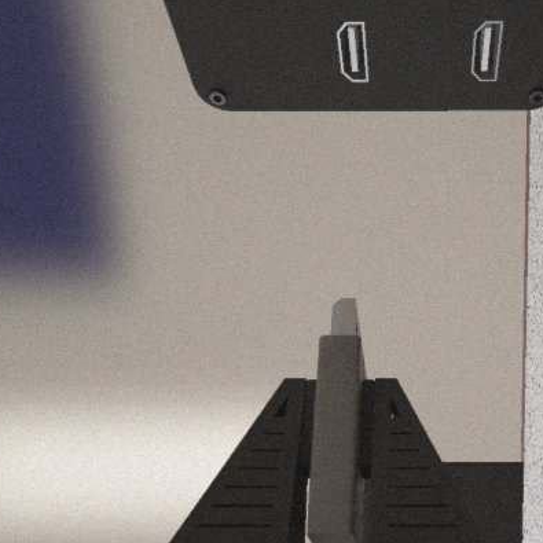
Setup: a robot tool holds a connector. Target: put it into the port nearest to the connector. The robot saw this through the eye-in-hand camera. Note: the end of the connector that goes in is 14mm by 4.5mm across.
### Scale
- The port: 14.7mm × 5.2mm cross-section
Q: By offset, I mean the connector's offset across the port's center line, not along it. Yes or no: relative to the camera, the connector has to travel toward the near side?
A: Yes
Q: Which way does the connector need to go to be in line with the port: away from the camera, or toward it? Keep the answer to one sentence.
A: It needs to go toward the camera.
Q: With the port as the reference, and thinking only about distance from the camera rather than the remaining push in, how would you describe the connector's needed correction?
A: Closer to the camera
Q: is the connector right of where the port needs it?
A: yes
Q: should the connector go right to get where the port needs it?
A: no
